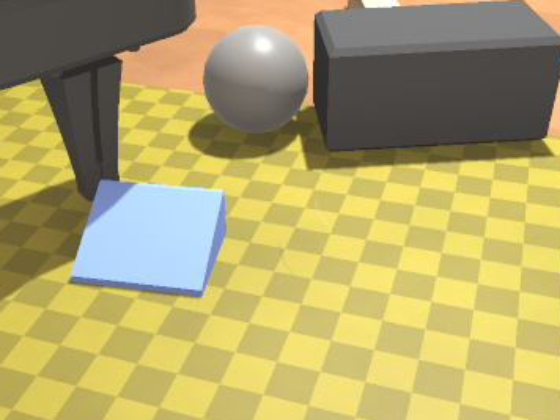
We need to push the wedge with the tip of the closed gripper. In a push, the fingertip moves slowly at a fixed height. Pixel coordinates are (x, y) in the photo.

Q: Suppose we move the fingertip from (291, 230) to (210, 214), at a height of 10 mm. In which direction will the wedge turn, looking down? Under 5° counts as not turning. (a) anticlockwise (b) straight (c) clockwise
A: a
